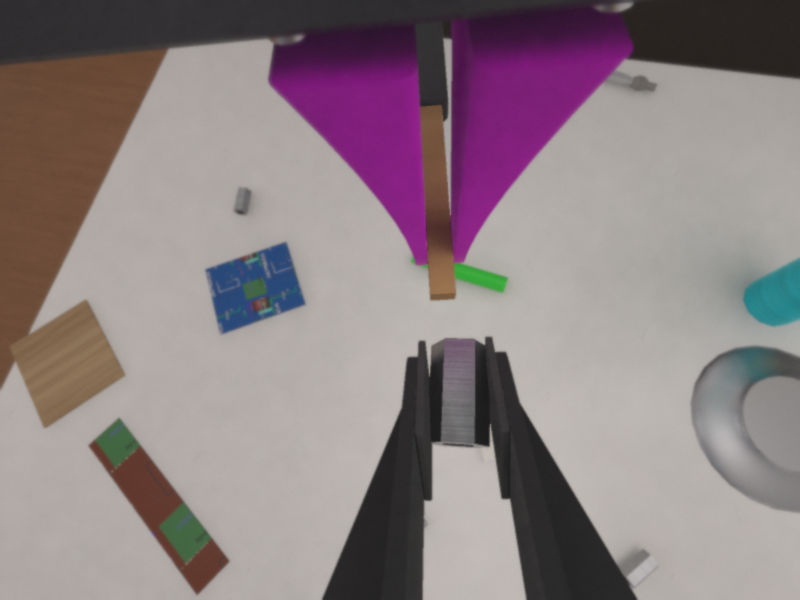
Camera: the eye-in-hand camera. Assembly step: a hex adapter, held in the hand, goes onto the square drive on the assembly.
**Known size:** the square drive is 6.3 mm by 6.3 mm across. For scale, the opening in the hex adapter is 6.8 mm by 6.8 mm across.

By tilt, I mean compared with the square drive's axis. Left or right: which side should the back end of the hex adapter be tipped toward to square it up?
Right

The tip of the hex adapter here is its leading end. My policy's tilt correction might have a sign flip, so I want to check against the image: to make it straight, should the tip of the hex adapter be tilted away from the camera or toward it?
The tip should be tilted toward the camera.

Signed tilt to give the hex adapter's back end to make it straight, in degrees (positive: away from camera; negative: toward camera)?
+9°

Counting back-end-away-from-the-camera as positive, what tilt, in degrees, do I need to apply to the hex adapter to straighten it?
9 degrees

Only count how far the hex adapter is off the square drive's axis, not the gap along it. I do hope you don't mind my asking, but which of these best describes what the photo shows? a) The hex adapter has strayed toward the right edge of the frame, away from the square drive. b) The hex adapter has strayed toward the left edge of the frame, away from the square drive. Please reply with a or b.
a

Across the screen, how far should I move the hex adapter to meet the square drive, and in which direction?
3.3 mm to the left
